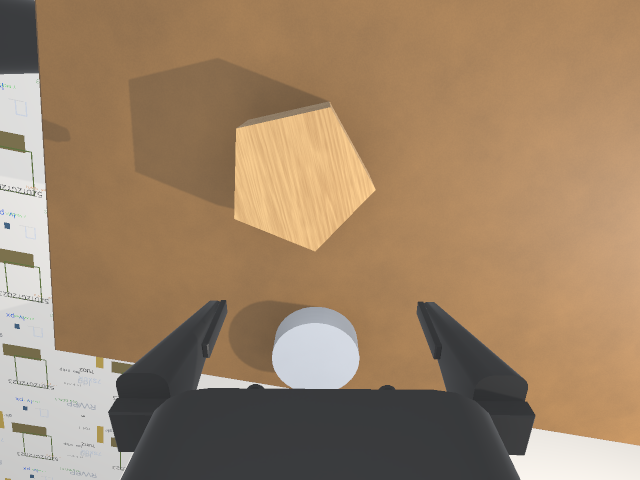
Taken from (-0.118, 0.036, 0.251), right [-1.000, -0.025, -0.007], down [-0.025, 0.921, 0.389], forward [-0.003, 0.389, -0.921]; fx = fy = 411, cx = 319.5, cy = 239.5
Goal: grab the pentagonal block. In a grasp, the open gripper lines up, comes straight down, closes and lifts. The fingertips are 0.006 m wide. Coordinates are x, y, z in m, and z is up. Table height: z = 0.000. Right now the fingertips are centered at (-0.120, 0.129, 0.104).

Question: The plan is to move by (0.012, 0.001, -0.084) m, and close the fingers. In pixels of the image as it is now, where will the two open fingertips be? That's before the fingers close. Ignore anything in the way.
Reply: (237, 232) and (368, 233)

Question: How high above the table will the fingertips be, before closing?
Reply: 0.020 m

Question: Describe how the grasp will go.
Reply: It slips out as the fingers close.

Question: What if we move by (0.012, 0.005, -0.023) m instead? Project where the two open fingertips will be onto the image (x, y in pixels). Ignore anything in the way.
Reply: (211, 287) and (378, 288)

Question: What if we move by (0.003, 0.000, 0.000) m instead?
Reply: (220, 305) and (409, 307)

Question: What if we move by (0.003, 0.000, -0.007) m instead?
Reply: (224, 297) and (407, 298)

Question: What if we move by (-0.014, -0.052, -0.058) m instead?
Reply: (273, 155) and (432, 156)
